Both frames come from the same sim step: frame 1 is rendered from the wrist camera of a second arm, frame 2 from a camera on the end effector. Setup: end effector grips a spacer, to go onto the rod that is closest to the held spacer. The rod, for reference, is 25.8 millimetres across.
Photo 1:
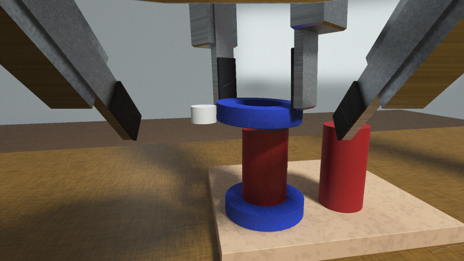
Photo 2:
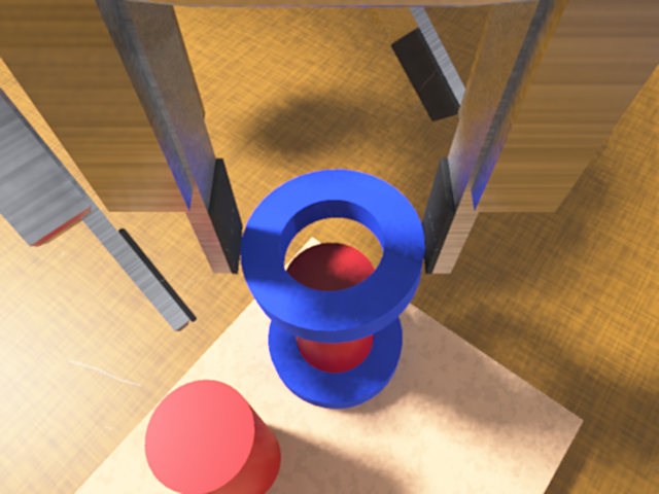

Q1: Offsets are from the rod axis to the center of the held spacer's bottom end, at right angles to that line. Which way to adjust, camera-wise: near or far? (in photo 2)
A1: Near.

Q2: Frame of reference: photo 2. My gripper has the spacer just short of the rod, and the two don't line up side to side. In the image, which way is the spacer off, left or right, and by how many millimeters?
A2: Right, 2 mm

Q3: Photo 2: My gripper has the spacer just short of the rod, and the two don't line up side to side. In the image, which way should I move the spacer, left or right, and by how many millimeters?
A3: Left, 2 mm

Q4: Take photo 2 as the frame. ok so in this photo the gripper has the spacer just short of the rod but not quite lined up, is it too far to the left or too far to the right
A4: too far to the right

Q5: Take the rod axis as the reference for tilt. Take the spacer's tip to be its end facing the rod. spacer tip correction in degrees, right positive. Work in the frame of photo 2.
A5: -3
